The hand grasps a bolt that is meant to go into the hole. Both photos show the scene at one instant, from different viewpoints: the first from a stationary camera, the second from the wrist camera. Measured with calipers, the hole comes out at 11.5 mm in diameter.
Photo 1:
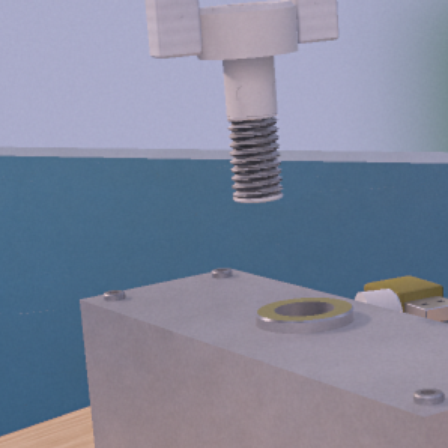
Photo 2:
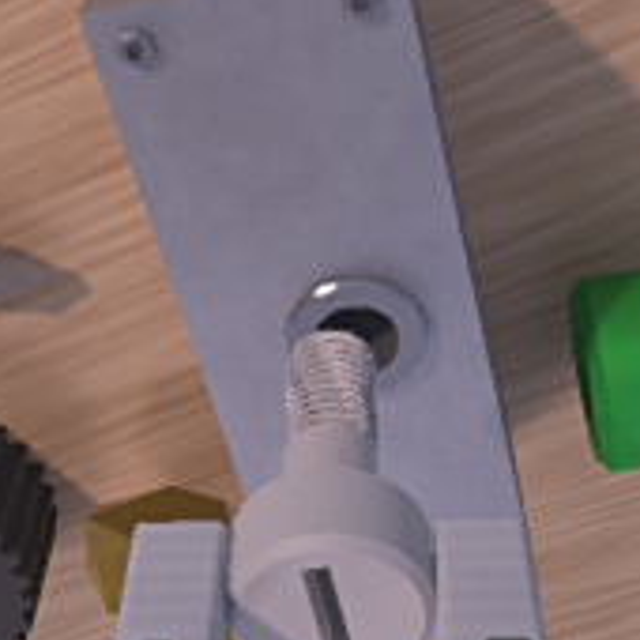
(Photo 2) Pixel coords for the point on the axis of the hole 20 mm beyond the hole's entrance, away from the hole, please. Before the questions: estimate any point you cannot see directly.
(359, 446)
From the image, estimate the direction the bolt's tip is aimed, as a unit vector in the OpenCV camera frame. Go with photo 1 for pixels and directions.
[0.08, 0.96, 0.27]
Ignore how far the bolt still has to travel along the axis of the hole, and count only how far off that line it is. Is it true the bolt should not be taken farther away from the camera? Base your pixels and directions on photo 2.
No
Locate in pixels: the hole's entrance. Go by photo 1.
(304, 308)
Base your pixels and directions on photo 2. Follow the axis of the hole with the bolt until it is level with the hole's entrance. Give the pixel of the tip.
(331, 264)
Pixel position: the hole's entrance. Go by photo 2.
(356, 341)
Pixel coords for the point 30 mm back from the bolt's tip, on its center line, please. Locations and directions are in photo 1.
(246, 39)
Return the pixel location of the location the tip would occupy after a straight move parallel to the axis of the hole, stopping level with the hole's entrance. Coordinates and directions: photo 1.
(265, 299)
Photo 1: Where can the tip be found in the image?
(258, 198)
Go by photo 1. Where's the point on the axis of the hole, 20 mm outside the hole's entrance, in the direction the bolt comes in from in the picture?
(298, 204)
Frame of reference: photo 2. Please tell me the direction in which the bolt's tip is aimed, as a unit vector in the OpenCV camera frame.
[0.00, -0.47, 0.88]
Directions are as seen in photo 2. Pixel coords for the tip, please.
(331, 363)
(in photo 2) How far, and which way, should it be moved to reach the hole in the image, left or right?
3 mm right
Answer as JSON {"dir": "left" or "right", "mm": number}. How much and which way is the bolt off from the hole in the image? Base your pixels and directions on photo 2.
{"dir": "left", "mm": 3}
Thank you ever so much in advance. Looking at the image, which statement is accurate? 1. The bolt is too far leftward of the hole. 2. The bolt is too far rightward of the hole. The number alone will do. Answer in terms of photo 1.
1
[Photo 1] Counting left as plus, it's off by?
7 mm
